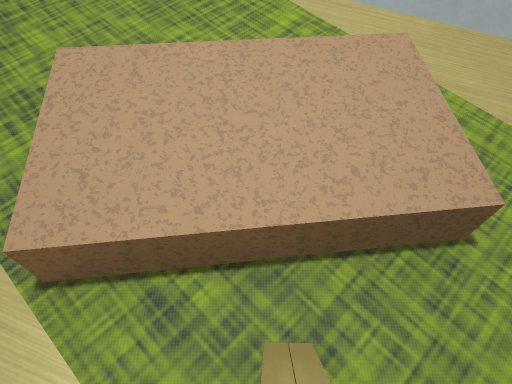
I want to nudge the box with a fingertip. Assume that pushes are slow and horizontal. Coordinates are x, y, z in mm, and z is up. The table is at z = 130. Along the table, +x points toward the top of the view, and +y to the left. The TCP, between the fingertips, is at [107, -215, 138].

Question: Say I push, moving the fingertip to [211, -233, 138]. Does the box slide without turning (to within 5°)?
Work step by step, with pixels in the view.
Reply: The push goes from [287, 367] to [314, 121].
In the view, it goes mostly up.
The center of mass is at [251, 139]. Projected to the push's height, it's at [251, 147].
The push's line passes right of the center of mass.
Pushing up, right of the center of mass, turns it counterclockwise.
Answer: No

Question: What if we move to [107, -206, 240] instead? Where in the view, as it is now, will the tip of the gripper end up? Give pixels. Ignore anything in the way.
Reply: [309, 179]

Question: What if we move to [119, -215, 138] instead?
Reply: [285, 324]
